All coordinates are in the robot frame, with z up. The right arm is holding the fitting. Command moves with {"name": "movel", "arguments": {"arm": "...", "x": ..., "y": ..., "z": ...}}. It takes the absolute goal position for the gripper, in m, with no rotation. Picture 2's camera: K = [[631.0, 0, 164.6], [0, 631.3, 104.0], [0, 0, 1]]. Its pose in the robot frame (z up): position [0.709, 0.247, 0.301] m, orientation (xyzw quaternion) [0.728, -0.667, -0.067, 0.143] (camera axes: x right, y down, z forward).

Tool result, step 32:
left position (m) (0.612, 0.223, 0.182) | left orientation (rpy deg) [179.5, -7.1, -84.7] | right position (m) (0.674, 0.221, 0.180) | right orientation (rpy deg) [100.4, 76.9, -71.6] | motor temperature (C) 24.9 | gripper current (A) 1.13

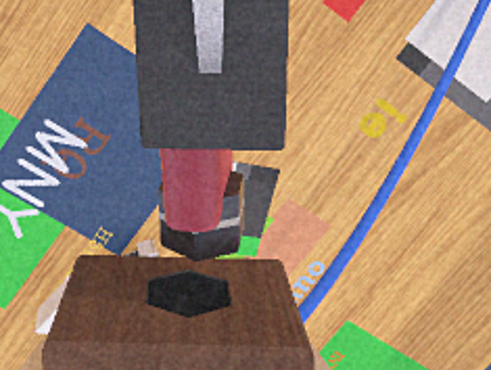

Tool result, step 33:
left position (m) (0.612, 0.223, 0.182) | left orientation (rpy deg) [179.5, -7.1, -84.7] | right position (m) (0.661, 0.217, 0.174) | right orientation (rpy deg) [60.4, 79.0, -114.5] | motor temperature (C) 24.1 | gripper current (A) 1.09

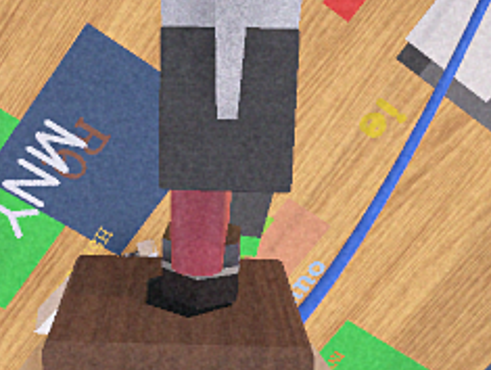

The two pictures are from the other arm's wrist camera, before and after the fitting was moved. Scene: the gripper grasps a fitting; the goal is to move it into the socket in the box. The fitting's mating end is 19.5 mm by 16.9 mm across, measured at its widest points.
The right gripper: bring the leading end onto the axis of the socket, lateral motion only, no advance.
{"name": "movel", "arguments": {"arm": "right", "x": 0.661, "y": 0.220, "z": 0.173}}
